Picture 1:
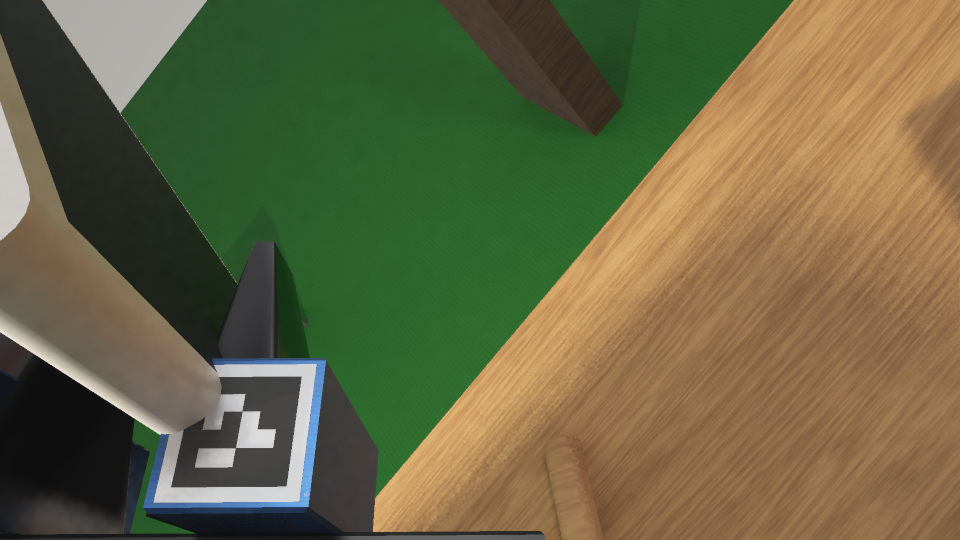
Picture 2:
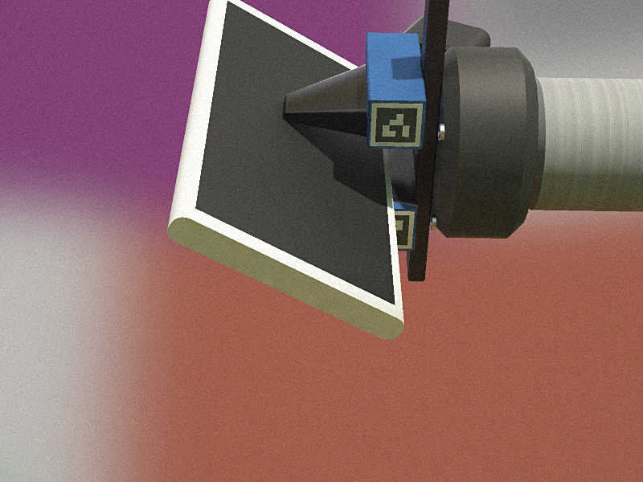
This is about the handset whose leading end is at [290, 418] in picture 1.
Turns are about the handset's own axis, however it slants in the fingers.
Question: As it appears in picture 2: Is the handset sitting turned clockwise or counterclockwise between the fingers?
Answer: clockwise

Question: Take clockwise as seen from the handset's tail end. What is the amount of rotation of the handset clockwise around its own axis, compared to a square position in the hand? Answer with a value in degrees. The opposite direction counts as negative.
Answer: -32

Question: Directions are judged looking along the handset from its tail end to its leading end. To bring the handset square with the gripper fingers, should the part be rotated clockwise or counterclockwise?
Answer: clockwise

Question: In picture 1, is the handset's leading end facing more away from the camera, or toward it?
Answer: away
